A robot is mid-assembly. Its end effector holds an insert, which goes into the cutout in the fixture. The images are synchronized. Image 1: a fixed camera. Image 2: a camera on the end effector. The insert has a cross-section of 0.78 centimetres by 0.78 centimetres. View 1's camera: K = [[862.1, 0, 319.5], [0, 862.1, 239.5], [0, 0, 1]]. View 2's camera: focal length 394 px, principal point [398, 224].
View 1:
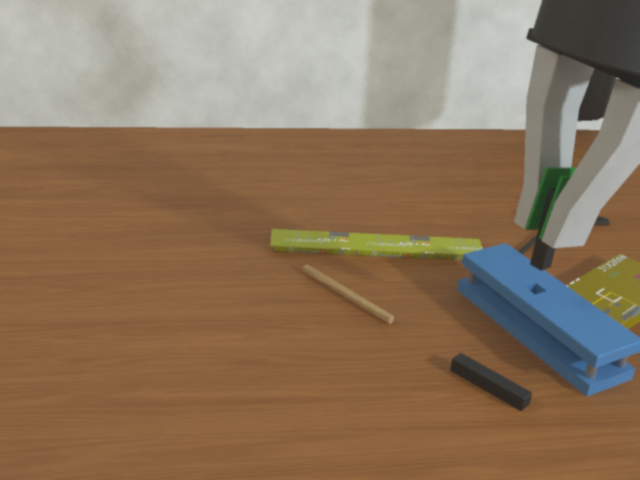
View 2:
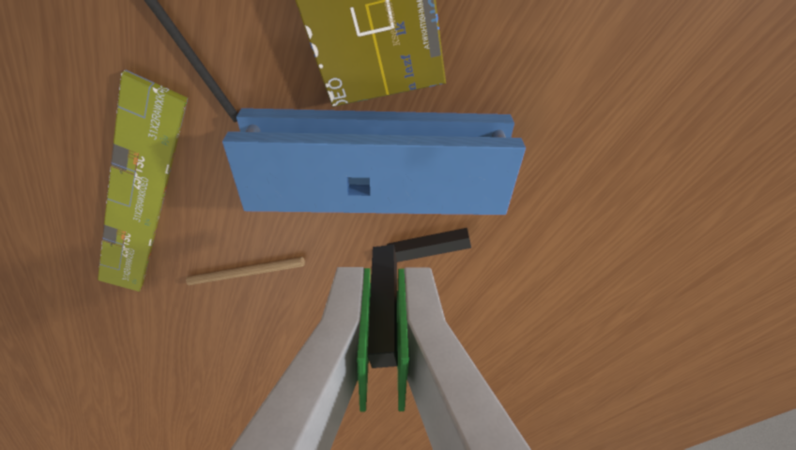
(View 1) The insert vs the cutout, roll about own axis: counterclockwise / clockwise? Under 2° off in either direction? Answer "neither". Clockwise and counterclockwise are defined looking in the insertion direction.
Counterclockwise
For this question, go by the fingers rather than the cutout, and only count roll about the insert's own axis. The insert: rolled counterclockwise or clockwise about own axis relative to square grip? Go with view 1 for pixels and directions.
Counterclockwise
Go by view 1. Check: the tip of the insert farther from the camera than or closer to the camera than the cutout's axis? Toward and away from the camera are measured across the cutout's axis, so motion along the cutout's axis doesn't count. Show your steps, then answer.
View 1: tip at [540, 266], cutout at [535, 288]
View 2: tip at [384, 252], cutout at [358, 186]
Let g be the gap along the axis, d the offset away from view 1's camera, and s the offset to the right in view 1
s ≈ -0.2 mm
In view 1 it looks 12.0 mm out along the axis: 0.86 g + 0.51 d = 12.0
In view 2 it looks 23.1 mm out along the axis: 0.62 g - 0.53 d - 0.59 s = 23.1
Solving: g = 23.4 mm, d = -16.0 mm
So: Closer
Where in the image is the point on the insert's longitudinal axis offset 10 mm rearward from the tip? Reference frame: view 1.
[544, 249]
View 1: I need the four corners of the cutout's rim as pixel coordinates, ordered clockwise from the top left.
[524, 286], [536, 282], [547, 290], [534, 294]
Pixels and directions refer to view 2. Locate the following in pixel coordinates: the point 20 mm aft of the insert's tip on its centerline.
[384, 295]
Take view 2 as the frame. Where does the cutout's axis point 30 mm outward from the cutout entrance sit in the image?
[353, 241]
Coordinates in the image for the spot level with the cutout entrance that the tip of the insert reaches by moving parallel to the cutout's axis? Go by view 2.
[385, 210]
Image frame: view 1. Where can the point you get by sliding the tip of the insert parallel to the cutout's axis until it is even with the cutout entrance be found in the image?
[531, 303]
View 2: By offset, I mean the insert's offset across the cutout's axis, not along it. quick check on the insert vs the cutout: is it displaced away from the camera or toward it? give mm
away from the camera, 11.6 mm
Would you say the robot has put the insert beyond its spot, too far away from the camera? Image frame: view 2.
Yes
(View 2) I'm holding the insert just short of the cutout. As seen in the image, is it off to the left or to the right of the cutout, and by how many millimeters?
To the right, 11.2 mm
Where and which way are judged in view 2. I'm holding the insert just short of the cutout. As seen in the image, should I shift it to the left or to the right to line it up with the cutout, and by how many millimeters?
To the left, 11.2 mm
